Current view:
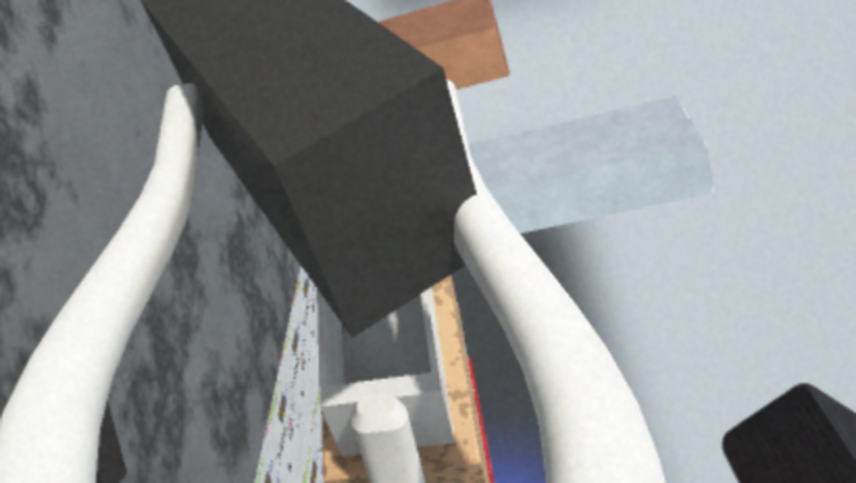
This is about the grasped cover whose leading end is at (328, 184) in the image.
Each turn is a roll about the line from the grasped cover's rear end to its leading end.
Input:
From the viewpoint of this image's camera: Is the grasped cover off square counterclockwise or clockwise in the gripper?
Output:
counterclockwise
